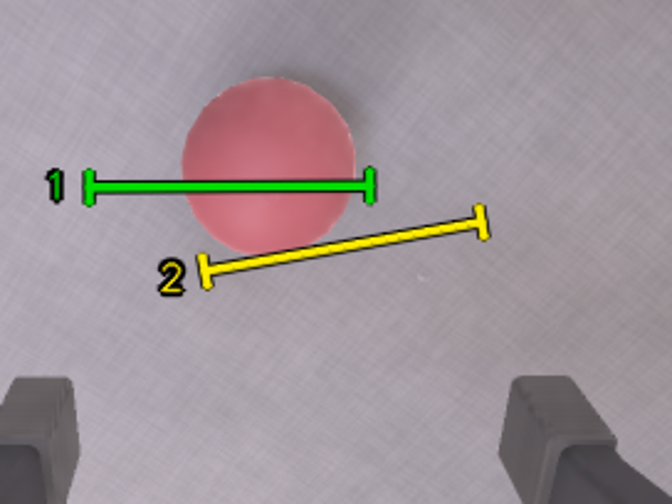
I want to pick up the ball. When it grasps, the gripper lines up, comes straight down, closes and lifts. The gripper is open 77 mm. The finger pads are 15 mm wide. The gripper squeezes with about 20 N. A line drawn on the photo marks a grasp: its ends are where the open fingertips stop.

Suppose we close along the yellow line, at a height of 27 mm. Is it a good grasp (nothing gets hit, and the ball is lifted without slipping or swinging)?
No
